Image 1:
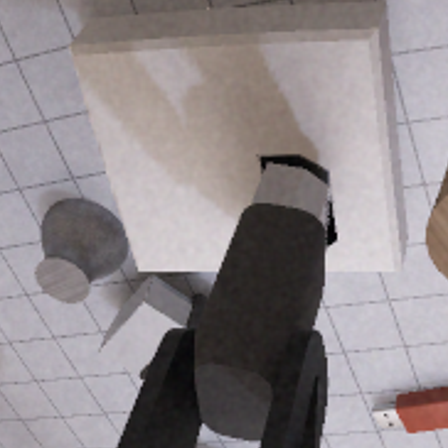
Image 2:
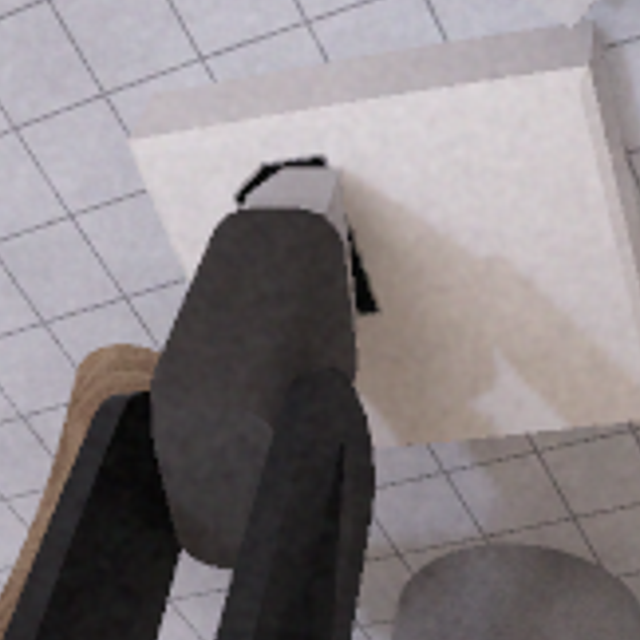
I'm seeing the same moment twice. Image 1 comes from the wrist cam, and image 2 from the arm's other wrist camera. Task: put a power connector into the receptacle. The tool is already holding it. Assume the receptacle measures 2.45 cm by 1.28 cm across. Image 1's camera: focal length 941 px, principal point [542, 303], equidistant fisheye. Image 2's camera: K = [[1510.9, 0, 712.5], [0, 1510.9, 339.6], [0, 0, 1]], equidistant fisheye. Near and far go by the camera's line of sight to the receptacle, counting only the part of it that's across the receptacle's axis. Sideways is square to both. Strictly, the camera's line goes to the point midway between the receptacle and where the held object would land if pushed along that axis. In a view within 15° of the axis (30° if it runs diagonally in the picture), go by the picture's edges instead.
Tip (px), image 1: [298, 212]
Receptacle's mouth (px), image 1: [300, 207]
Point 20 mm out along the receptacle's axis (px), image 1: [280, 275]
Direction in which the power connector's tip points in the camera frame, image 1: [0.06, -0.75, 0.66]
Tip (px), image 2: [303, 250]
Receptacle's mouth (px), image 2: [304, 243]
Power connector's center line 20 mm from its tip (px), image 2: [272, 342]
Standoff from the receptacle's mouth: 1.6 mm
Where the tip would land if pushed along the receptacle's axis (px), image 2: [305, 243]
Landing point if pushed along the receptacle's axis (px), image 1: [299, 207]

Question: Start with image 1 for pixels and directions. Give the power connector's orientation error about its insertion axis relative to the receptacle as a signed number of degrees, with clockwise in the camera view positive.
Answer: 11°

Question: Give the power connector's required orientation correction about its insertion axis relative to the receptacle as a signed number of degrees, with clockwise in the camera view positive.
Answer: -11°

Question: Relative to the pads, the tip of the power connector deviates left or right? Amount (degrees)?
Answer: Right, 4°

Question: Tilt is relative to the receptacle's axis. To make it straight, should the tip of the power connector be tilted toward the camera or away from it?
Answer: The tip should be tilted 6° away from the camera.

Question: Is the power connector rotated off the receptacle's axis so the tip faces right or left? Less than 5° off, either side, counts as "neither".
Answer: neither
